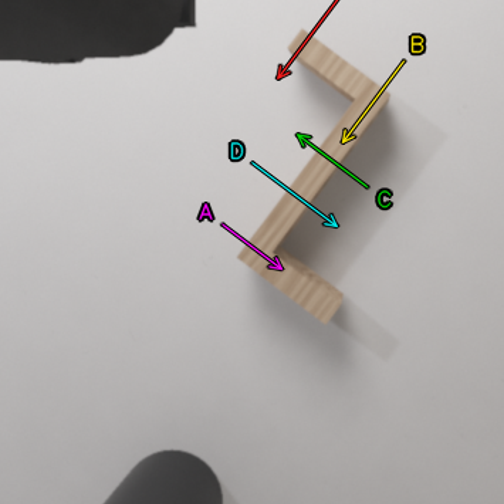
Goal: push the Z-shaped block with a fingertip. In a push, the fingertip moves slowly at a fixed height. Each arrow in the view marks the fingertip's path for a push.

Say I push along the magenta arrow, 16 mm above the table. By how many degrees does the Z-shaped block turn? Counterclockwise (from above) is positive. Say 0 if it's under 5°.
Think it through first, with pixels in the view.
The push goes from (222, 224) to (281, 269).
In the view, it goes mostly right.
The center of mass is at (316, 175).
The push's line passes below the center of mass.
Pushing right, below the center of mass, turns it counterclockwise.
Answer: 23
